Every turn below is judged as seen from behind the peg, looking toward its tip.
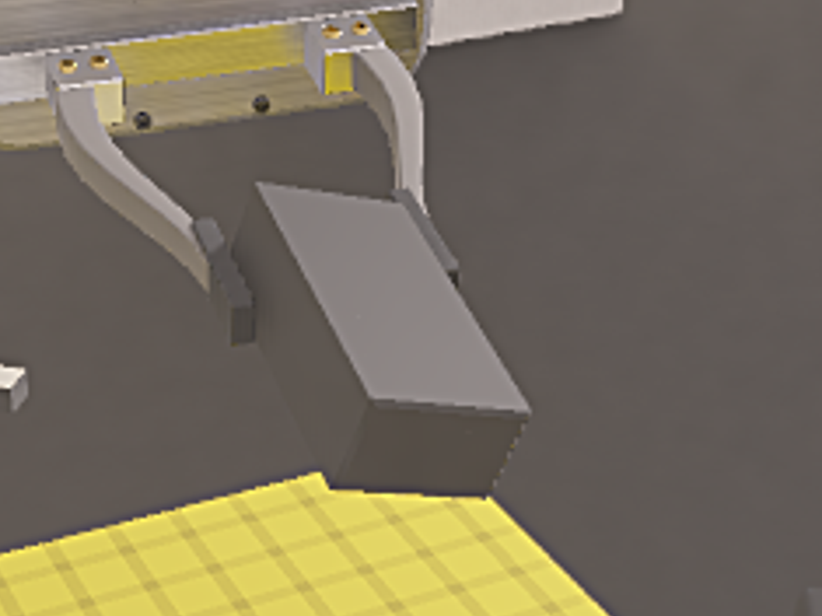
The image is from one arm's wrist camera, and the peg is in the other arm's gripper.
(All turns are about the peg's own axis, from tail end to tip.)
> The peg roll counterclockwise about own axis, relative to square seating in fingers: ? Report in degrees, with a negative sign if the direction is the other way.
18
